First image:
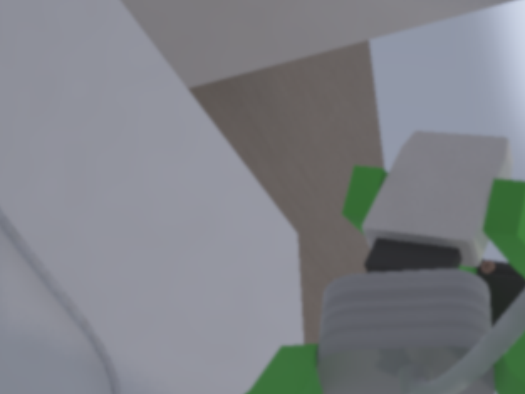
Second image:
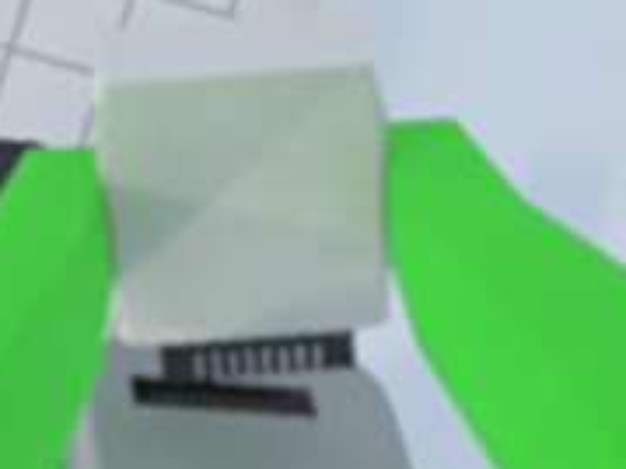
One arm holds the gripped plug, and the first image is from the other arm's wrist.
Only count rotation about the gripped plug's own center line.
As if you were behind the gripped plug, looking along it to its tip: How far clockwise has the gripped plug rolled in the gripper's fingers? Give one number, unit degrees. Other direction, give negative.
0
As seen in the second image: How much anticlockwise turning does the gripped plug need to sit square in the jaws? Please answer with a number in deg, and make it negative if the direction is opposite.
0
